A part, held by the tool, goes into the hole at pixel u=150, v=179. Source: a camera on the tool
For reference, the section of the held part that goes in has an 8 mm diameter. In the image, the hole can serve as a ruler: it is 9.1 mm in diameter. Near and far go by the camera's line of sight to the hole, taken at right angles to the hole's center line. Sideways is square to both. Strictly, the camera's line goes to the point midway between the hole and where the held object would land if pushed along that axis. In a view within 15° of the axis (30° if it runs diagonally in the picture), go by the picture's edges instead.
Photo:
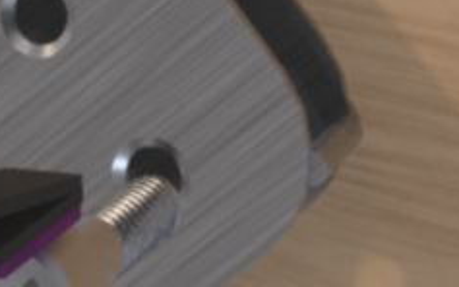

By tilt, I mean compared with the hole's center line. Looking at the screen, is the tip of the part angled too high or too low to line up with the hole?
Too low

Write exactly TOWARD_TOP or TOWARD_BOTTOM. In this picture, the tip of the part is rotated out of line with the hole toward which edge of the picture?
TOWARD_BOTTOM

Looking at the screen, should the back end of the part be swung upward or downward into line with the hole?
downward

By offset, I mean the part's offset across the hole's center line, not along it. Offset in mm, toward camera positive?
18.5 mm

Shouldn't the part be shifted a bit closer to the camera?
No
